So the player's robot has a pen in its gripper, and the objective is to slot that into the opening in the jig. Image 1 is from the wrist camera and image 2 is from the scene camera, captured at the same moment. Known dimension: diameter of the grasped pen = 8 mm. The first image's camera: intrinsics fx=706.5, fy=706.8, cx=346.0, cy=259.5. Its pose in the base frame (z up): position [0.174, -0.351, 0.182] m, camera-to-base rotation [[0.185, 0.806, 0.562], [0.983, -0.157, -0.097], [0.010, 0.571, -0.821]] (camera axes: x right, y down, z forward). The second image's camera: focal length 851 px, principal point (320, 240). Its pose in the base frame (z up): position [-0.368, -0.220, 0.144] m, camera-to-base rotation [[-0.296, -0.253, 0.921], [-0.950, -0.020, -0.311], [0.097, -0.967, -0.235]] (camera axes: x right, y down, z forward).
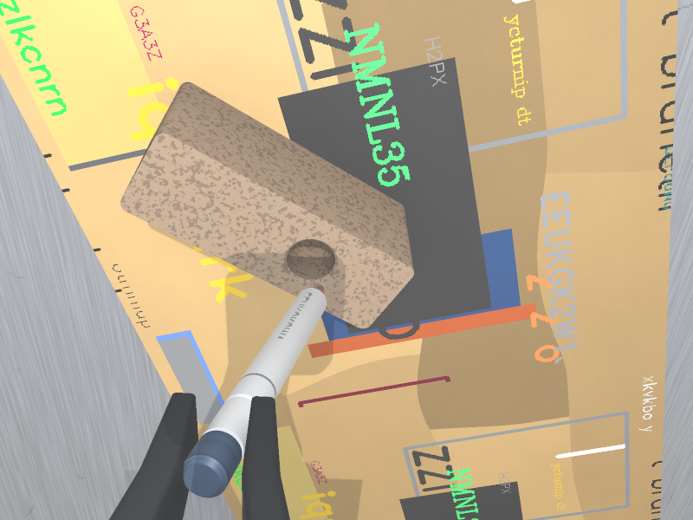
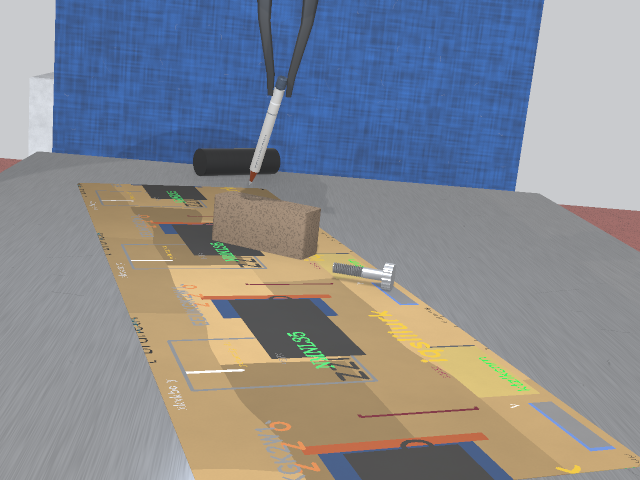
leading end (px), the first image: (322, 284)
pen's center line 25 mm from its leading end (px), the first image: (302, 317)
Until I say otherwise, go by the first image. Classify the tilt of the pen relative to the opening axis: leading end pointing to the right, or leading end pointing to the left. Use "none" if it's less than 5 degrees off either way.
right
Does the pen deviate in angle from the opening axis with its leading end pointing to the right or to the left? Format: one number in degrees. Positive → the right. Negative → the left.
11
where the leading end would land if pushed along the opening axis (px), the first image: (323, 262)
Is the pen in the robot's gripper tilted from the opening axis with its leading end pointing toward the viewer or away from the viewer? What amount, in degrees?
away, 17 degrees
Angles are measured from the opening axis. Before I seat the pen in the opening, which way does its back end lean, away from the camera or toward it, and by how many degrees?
Toward the camera, by 17 degrees.
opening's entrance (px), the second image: (253, 198)
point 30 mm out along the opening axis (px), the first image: (307, 327)
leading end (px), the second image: (249, 184)
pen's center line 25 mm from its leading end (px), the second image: (258, 157)
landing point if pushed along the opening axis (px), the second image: (248, 198)
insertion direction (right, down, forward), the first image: [-0.01, -0.57, 0.82]
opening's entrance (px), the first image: (310, 261)
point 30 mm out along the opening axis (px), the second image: (256, 161)
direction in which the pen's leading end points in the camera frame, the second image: [-0.31, 0.82, 0.48]
